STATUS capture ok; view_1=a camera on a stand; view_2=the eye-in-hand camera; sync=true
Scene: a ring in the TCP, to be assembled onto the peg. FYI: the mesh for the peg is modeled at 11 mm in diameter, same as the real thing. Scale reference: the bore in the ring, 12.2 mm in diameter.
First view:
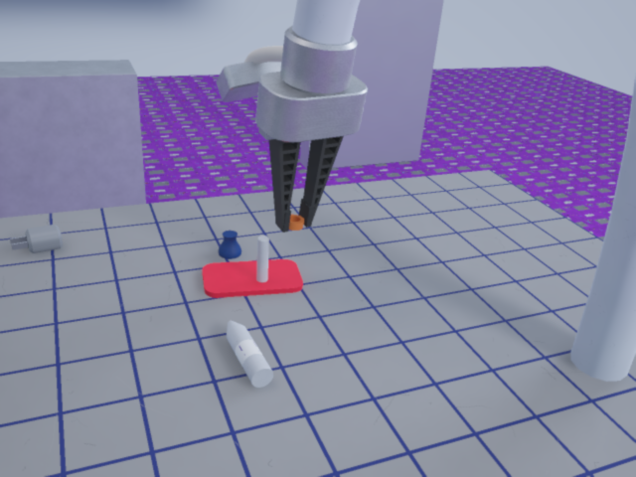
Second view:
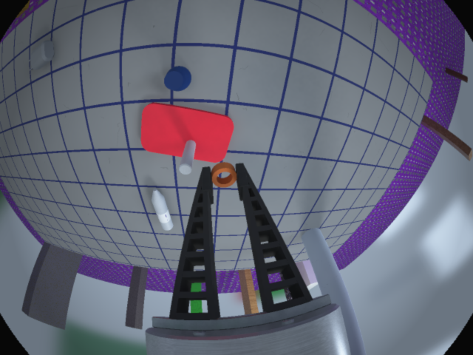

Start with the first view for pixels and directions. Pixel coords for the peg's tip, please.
(263, 237)
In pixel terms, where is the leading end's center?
(293, 226)
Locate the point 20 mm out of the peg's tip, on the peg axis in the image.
(263, 219)
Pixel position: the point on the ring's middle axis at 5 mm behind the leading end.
(293, 221)
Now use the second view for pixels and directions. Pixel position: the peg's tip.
(185, 169)
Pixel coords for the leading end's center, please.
(223, 171)
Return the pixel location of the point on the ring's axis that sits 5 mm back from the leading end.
(224, 175)
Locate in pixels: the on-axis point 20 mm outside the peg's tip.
(182, 185)
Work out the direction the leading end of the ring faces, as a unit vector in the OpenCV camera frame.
[-0.19, -0.63, 0.75]
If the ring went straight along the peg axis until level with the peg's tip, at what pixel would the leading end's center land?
(222, 167)
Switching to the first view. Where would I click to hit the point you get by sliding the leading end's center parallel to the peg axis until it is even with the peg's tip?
(292, 232)
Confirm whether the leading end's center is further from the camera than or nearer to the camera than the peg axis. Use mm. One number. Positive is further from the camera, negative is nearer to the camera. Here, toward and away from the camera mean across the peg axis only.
14.2
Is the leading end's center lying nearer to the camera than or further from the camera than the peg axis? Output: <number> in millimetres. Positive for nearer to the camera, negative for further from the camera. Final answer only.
-14.2
